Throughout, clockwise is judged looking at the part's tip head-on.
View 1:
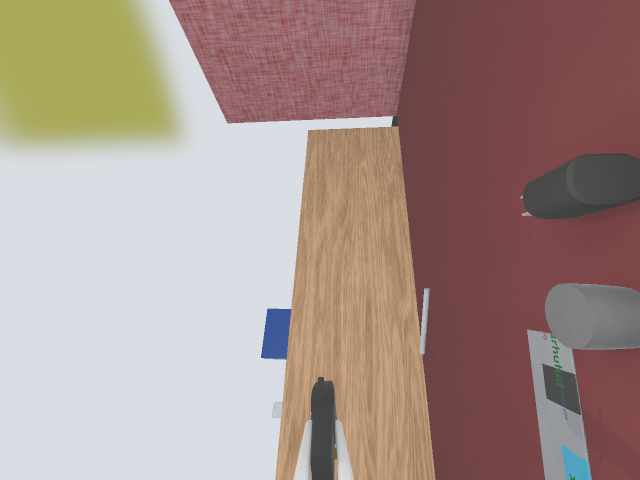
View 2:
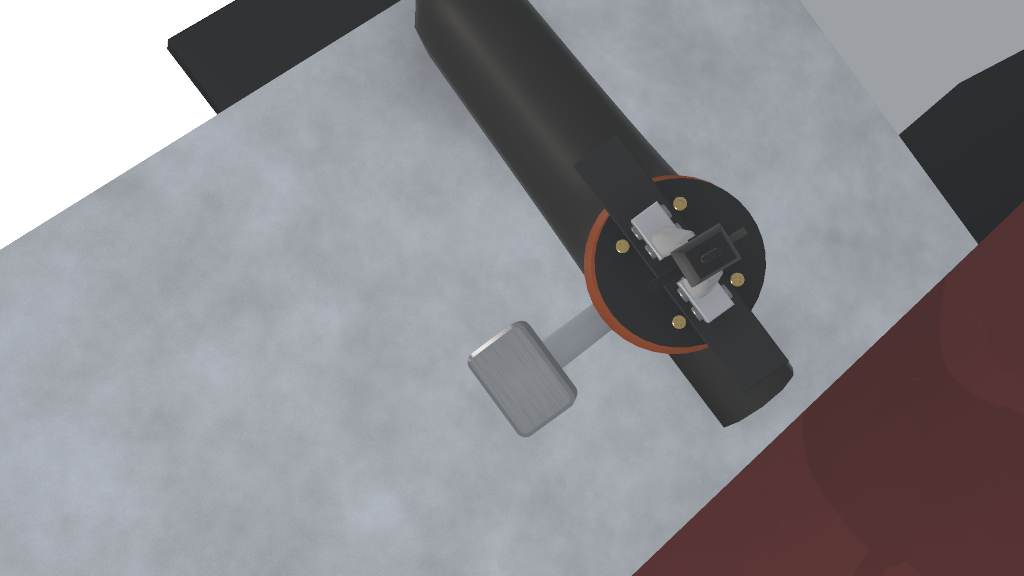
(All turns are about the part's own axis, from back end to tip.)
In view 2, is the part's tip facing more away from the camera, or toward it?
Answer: Toward

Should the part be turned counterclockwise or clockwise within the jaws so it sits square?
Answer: Counterclockwise
